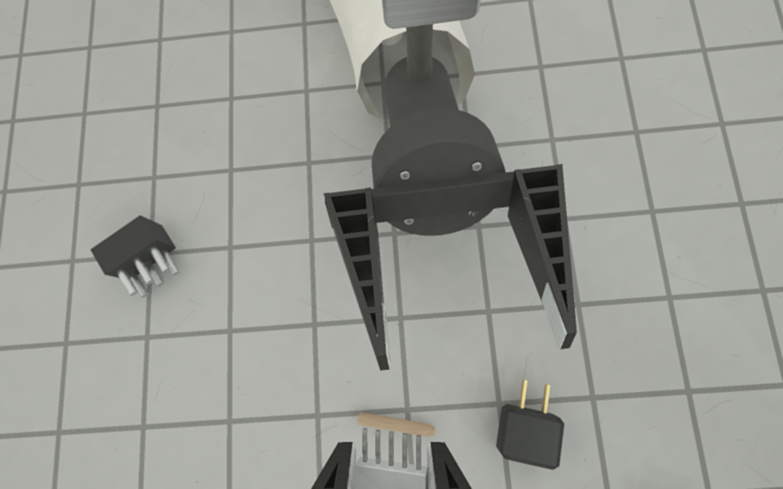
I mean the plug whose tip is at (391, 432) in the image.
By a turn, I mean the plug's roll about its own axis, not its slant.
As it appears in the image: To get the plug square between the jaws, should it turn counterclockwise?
Yes
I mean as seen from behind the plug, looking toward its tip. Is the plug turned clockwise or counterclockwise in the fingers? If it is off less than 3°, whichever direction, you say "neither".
Counterclockwise
